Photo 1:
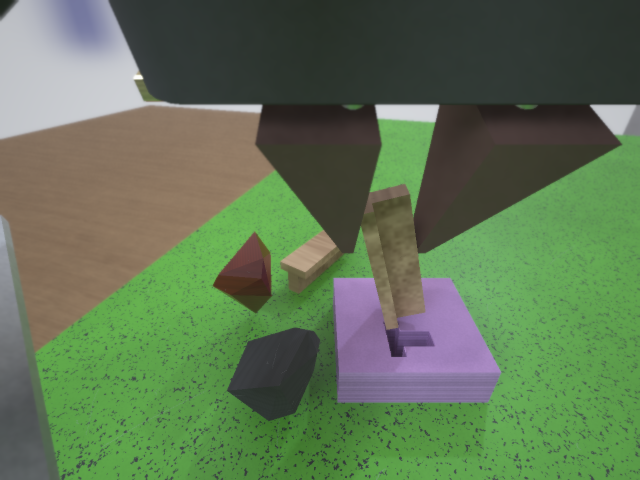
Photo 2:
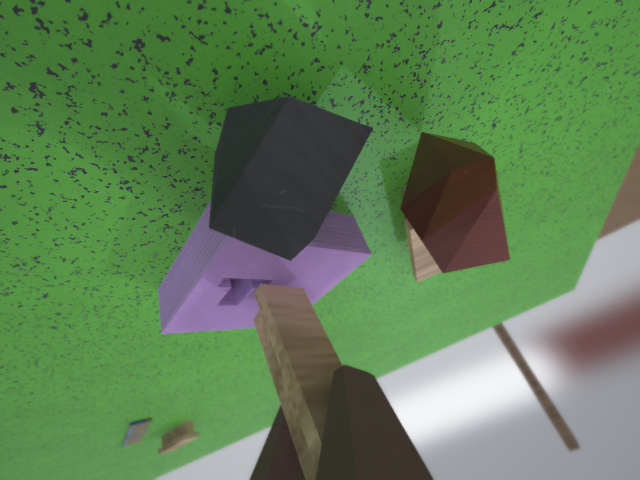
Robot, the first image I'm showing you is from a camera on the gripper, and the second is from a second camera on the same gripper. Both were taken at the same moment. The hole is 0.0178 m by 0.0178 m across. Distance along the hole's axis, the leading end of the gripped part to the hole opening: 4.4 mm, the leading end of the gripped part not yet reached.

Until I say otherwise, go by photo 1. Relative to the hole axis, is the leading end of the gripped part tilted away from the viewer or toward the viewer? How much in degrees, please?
away, 10 deg

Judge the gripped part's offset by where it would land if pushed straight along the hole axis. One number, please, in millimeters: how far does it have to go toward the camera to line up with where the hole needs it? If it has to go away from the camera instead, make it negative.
+10.7 mm

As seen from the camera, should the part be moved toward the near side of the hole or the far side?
near

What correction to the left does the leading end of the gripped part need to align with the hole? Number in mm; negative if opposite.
-4.7

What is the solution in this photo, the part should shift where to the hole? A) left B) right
B

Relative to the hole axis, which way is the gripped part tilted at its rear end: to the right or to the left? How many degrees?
left, 13 deg

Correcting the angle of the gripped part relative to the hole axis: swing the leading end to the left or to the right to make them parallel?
left

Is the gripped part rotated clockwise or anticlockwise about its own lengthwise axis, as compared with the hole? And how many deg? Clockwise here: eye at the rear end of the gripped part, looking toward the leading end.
0 deg

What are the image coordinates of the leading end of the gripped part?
(403, 309)

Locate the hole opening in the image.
(409, 338)

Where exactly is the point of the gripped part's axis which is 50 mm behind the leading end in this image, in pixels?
(384, 213)

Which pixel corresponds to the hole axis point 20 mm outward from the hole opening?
(417, 300)

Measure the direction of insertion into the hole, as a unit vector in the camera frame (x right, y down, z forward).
[0.00, 0.85, 0.52]

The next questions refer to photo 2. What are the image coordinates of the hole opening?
(238, 293)

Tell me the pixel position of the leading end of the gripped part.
(272, 303)

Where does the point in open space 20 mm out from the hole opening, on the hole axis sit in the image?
(251, 351)

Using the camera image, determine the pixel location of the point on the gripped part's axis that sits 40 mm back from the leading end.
(315, 414)

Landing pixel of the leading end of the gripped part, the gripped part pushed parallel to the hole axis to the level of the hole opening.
(269, 292)

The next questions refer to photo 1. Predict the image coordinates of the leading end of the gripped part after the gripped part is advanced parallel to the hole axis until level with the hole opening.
(401, 317)
